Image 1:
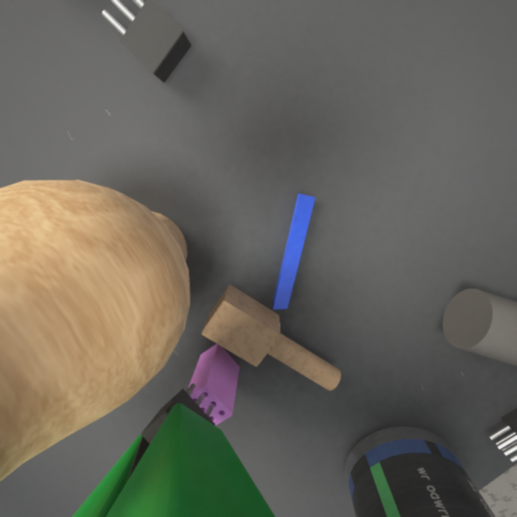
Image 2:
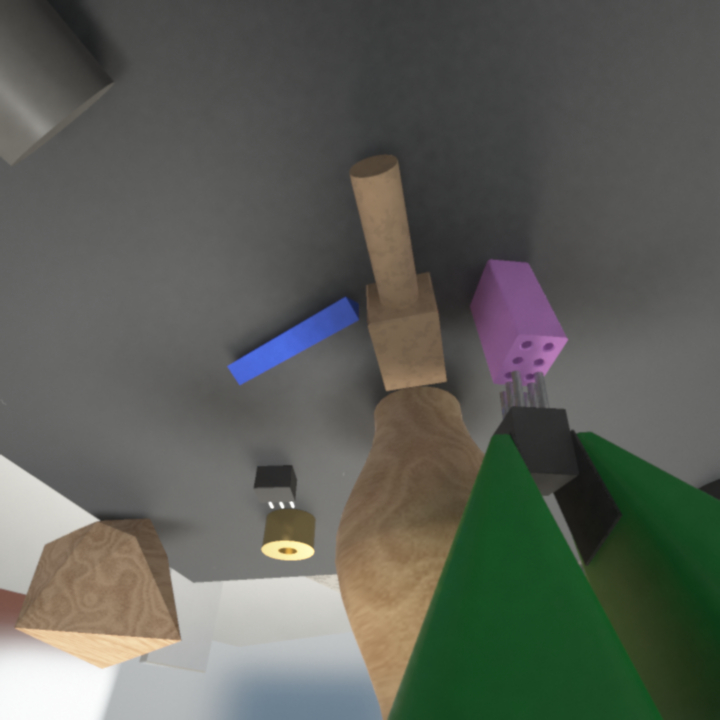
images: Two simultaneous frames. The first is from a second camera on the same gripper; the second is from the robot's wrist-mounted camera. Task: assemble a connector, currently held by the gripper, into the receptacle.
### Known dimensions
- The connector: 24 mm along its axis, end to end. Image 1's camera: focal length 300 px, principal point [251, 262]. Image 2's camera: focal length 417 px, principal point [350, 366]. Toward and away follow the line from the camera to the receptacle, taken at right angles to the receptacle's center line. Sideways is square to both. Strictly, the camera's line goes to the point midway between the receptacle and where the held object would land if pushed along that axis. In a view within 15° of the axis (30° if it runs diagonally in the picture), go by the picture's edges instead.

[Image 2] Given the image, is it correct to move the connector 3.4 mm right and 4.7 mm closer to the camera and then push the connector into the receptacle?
Not yet. Swing the connector's tail end 10° right and 9° closer to the camera, pivoting on its leading end. Roll it 8° clockwise, as seen from its tail end. Then make that move, and guide it straight in.
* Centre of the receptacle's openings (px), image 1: [208, 407]
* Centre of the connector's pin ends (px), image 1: [197, 400]
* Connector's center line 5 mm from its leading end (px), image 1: [193, 407]
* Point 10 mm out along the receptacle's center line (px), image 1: [202, 428]
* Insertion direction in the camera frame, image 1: [0.06, -0.28, 0.96]
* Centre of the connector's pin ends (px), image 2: [520, 383]
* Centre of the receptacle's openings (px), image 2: [528, 362]
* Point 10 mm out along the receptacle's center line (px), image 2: [541, 395]
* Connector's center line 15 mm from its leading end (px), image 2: [529, 442]
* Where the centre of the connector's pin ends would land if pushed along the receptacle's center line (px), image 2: [518, 378]
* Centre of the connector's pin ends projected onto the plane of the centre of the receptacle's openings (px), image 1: [198, 396]
